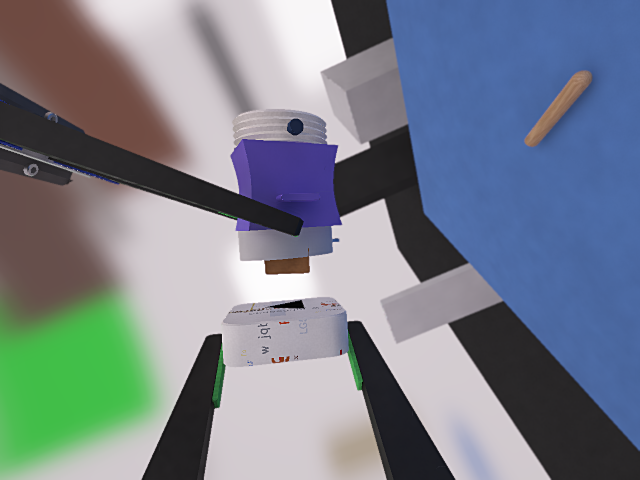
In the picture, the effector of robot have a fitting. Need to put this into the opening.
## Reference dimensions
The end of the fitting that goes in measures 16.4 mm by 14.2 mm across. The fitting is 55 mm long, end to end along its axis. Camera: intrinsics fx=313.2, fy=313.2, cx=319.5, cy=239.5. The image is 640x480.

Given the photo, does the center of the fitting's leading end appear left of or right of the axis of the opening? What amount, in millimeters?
Right, 0.6 mm

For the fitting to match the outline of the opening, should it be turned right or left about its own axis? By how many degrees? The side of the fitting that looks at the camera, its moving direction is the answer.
Left, 18 degrees

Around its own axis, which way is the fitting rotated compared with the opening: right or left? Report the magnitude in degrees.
Right, 18 degrees

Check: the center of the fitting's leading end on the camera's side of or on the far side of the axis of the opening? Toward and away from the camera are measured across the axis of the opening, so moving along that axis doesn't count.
Camera's side

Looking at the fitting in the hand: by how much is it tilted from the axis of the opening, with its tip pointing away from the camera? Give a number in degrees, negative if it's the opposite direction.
+3

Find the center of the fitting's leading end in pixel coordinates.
(289, 272)

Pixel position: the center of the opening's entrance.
(290, 305)

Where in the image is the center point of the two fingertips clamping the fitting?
(297, 230)

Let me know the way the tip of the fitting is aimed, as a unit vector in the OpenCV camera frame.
[0.05, 1.00, 0.06]

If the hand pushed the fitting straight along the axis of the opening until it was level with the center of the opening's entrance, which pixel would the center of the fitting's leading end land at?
(292, 320)
